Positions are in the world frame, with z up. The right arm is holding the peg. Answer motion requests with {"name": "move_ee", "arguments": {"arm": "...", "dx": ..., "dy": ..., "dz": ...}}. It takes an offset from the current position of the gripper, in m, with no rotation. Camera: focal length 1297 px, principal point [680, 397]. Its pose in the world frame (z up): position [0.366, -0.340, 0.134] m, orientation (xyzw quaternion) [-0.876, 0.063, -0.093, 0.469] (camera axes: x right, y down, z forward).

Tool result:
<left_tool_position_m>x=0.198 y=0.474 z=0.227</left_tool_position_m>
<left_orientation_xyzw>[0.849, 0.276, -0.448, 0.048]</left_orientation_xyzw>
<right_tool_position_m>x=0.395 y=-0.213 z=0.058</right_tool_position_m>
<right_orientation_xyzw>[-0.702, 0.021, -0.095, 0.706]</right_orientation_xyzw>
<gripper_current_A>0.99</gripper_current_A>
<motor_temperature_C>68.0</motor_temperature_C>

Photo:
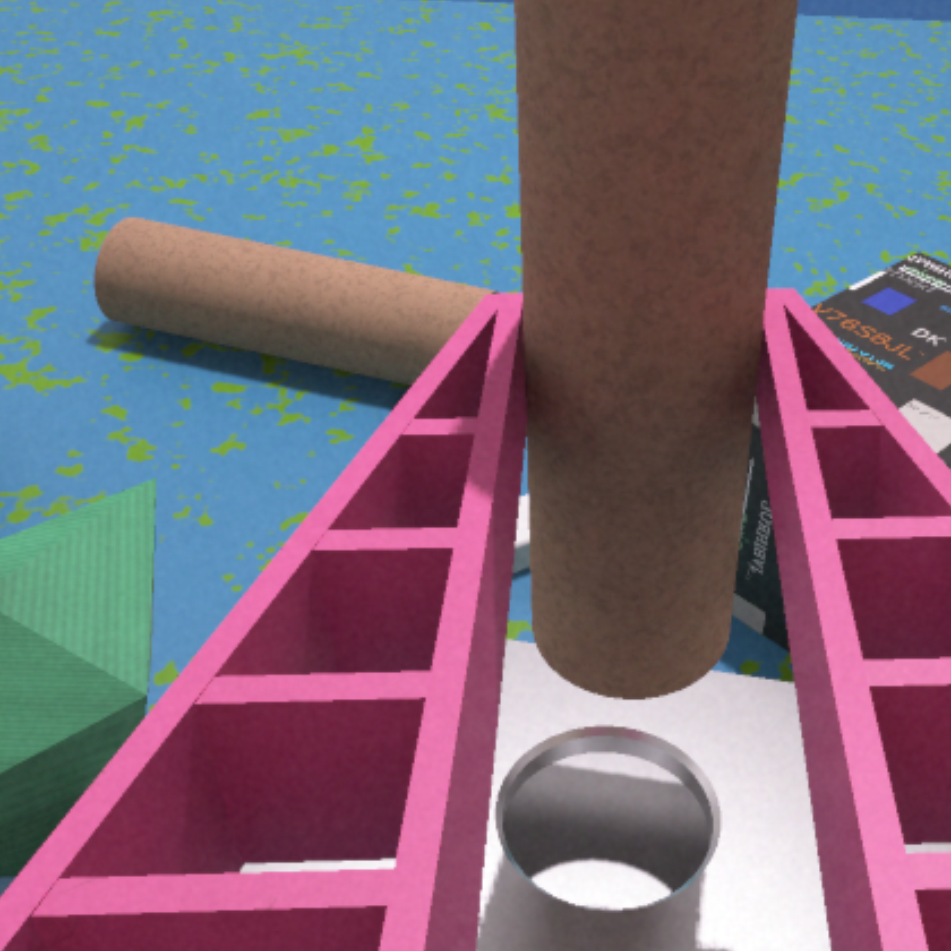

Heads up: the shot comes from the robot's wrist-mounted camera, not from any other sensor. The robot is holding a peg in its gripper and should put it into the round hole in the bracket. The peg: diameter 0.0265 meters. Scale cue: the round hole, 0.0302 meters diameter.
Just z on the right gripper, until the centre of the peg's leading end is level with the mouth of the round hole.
{"name": "move_ee", "arguments": {"arm": "right", "dx": 0.000, "dy": 0.000, "dz": -0.031}}
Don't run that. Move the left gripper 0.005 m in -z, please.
{"name": "move_ee", "arguments": {"arm": "left", "dx": 0.000, "dy": 0.000, "dz": -0.005}}
